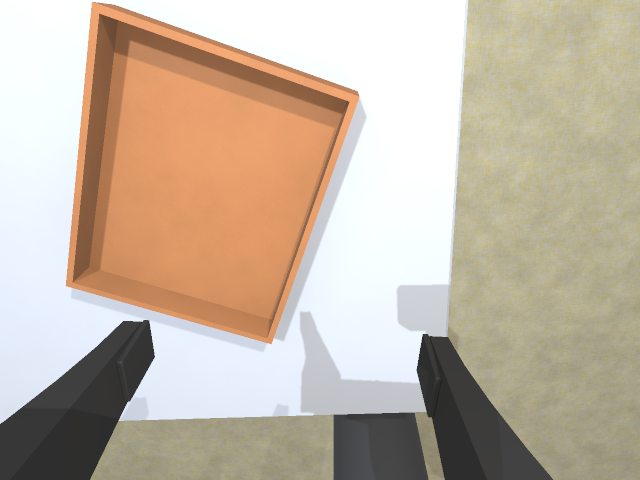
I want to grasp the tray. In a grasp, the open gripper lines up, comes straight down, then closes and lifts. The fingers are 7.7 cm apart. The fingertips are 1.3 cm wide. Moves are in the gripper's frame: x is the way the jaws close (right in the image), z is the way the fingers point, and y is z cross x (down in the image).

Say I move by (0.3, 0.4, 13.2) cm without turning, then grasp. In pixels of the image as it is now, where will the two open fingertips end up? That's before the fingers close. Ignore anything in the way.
(247, 197) and (383, 204)

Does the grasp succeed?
No.
